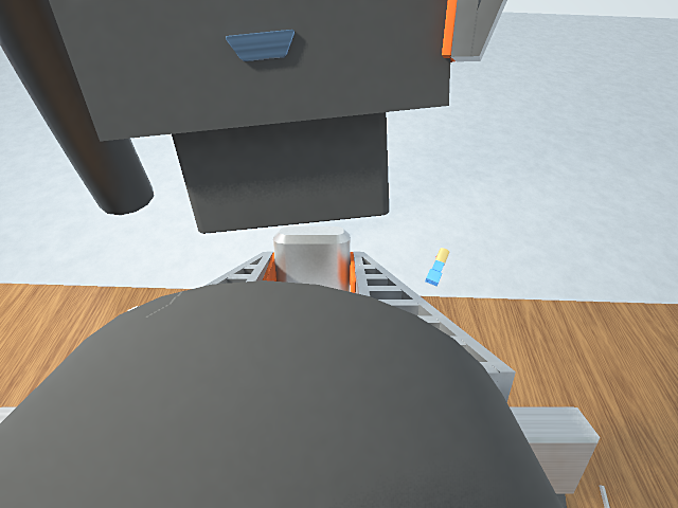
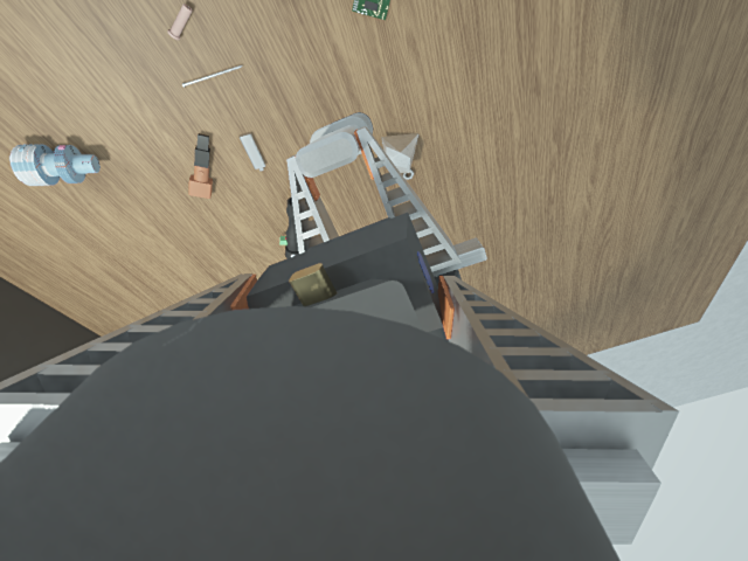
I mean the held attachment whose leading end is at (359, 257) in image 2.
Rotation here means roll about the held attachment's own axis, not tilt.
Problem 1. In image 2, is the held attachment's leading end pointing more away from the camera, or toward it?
away

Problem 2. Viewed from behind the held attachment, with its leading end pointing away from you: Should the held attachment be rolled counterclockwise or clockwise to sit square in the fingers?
clockwise

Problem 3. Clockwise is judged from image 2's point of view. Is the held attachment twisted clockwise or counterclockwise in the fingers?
counterclockwise
